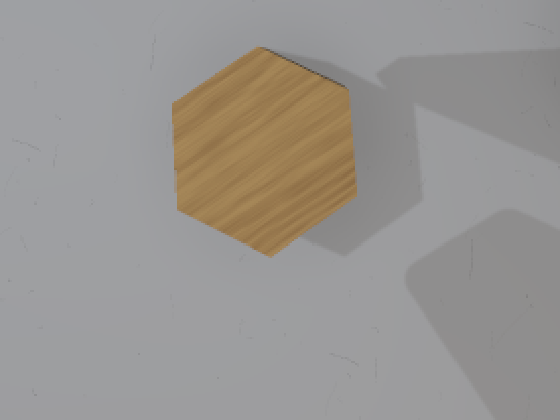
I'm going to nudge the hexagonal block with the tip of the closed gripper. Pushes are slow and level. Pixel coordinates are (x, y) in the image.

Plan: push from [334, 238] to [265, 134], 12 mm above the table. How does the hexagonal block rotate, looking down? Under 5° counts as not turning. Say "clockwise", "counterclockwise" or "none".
none
